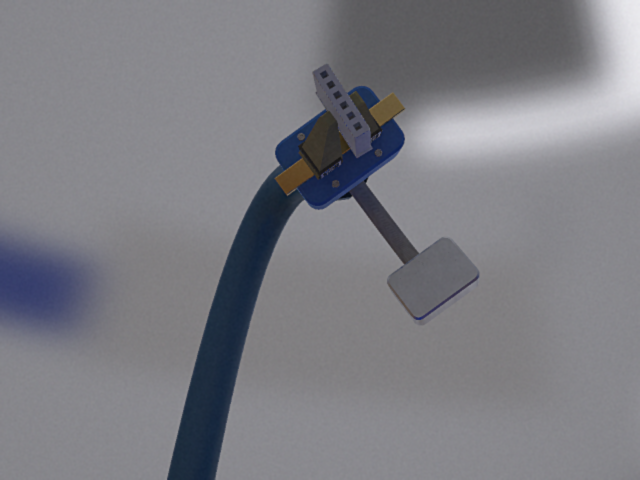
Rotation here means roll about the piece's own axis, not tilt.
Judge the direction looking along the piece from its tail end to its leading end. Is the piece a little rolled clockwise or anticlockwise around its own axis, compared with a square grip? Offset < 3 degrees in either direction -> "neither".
anticlockwise
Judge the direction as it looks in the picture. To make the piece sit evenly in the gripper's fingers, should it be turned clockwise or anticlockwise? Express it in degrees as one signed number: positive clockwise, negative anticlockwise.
-5
